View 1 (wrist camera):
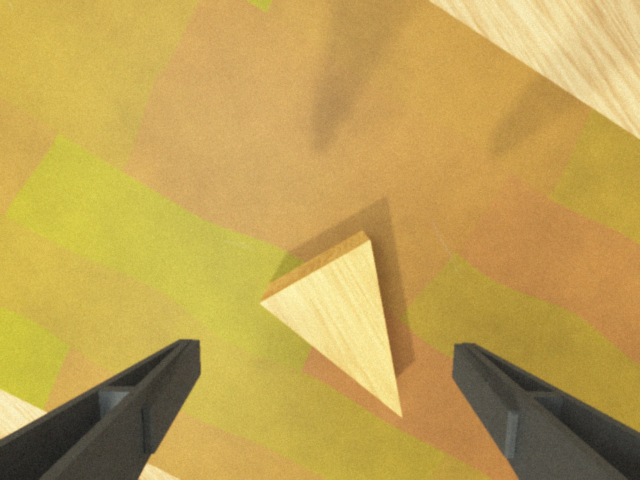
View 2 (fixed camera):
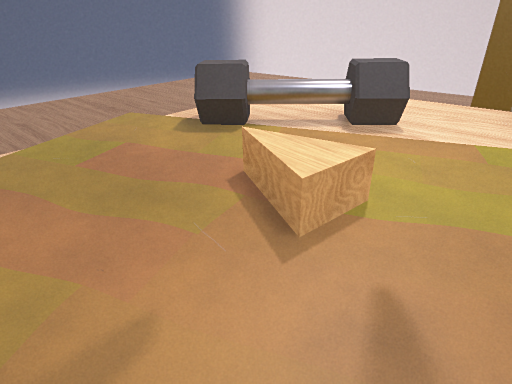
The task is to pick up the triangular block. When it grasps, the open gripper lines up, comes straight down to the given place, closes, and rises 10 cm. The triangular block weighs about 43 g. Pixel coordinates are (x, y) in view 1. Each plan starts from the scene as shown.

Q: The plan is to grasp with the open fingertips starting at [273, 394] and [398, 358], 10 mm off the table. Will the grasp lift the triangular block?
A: Yes.

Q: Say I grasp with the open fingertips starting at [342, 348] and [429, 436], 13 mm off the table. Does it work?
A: No

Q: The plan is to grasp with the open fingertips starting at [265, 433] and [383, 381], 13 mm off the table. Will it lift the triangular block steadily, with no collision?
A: No.
